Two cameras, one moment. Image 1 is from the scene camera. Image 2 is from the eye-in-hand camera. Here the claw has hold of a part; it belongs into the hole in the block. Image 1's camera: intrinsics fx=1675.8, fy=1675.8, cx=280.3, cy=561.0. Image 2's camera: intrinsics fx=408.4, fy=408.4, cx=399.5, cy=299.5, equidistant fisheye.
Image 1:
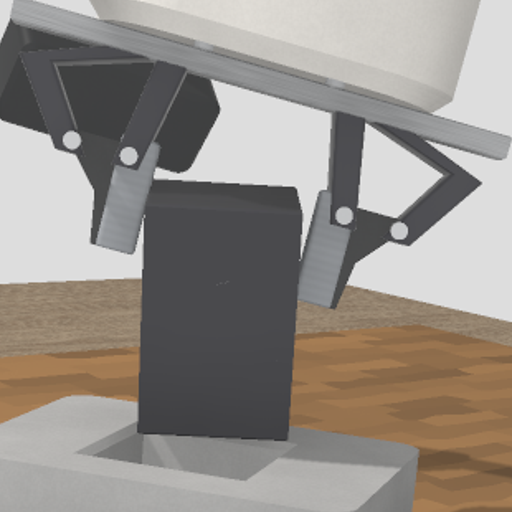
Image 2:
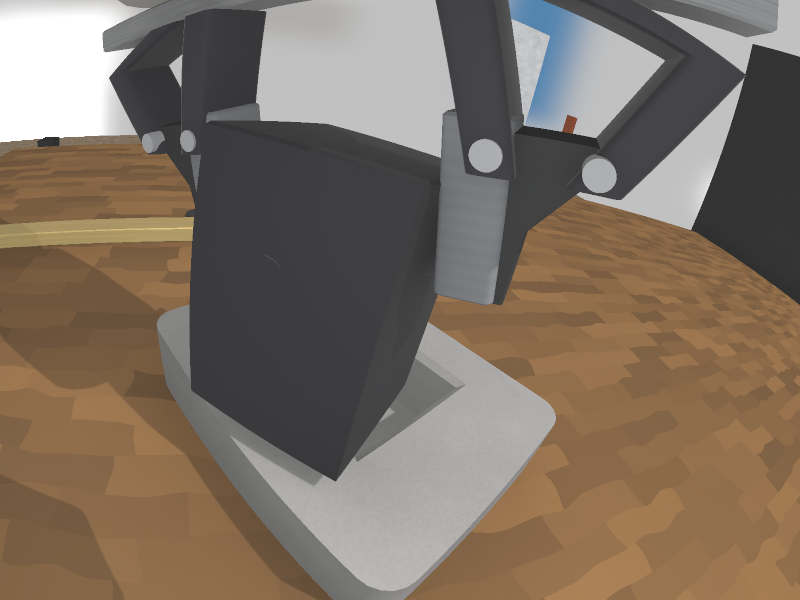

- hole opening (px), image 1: (189, 448)
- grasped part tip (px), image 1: (213, 416)
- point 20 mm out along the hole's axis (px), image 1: (195, 373)
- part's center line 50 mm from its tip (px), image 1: (222, 234)
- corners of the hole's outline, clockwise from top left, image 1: (83, 452), (144, 421), (289, 444), (240, 478)
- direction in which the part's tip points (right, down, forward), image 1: [-0.06, 0.93, 0.37]
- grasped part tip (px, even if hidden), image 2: (304, 391)
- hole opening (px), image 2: (360, 370)
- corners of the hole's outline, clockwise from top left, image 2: (258, 353), (362, 313), (457, 383), (357, 452)
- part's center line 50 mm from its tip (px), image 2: (346, 194)
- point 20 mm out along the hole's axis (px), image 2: (372, 313)
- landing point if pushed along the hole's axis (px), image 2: (303, 403)
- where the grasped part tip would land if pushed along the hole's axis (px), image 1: (211, 432)
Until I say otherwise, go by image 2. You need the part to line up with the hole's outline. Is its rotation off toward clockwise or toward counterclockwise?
It's off toward counterclockwise.
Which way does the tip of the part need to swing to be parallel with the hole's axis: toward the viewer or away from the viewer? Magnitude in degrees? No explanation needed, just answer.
away, 3.2°
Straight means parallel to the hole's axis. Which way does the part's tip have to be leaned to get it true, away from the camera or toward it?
Away
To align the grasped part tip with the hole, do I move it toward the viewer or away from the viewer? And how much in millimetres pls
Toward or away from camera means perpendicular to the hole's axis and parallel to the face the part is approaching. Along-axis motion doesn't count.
away, 16.7 mm
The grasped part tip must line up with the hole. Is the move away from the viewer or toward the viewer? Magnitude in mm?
away, 16.7 mm
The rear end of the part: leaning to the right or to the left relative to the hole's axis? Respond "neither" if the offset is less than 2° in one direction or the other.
right
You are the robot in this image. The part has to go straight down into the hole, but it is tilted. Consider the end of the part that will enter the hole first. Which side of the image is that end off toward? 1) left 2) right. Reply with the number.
1
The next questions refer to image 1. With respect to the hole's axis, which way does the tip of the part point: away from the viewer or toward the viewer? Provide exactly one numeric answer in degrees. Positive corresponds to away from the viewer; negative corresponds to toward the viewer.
4.2
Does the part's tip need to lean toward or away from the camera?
It needs to lean toward the camera.
